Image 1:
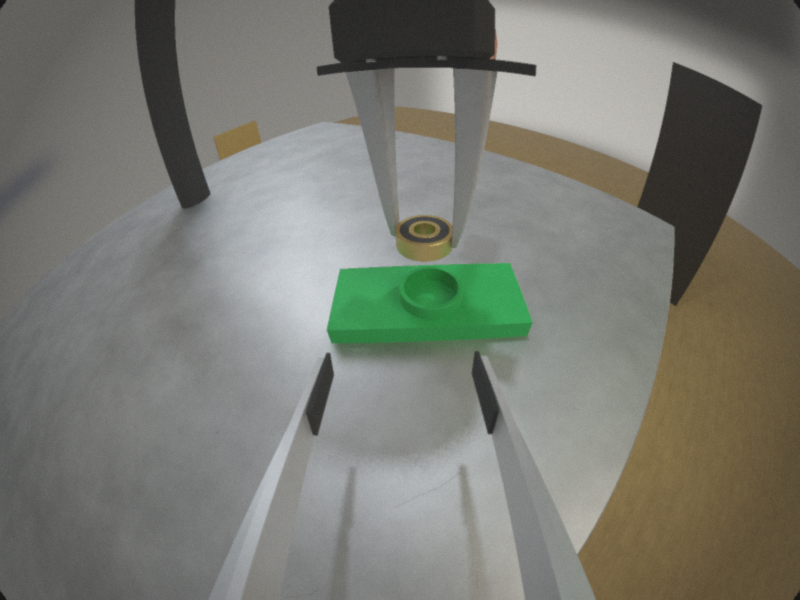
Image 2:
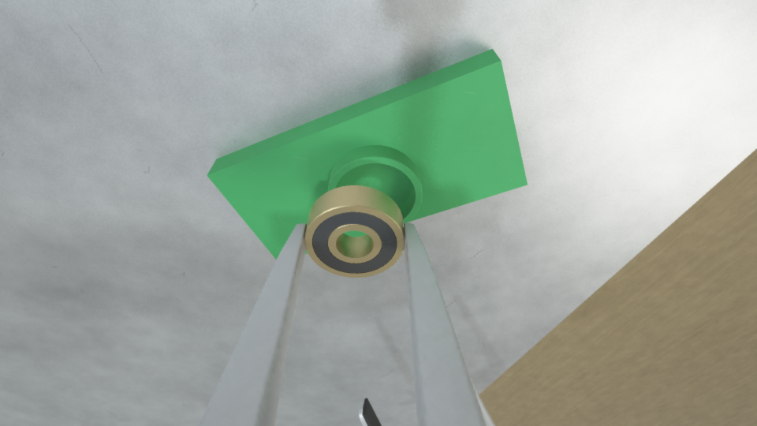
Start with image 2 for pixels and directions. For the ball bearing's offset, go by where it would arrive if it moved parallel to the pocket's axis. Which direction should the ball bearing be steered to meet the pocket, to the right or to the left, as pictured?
It should be steered to the right.
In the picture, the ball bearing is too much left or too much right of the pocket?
Too much left
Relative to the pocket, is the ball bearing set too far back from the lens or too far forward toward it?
Too far forward toward the lens, 8.1 mm.
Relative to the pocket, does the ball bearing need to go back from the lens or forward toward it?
Back from the lens, 8.1 mm.
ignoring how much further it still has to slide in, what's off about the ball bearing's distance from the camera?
it's too close
